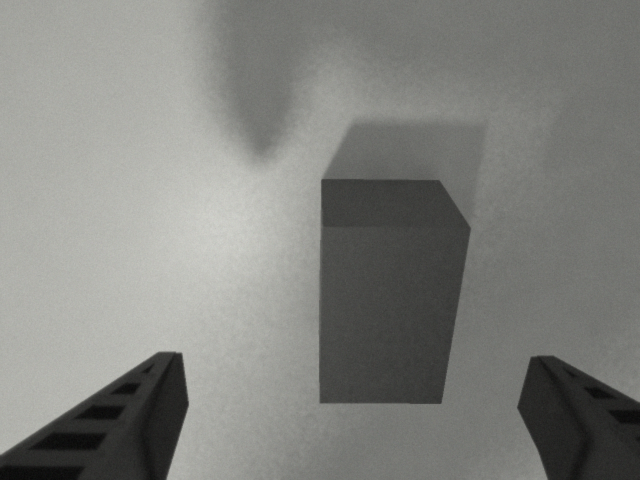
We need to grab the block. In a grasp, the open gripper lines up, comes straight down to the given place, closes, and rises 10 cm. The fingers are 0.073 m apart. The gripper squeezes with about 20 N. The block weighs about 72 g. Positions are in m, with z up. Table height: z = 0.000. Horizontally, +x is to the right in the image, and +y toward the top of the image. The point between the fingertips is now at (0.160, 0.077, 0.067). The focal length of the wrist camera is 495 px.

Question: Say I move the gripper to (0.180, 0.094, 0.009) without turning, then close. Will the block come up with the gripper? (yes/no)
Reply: yes

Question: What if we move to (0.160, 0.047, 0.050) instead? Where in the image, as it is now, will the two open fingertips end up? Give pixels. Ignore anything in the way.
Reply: (214, 419) and (479, 421)
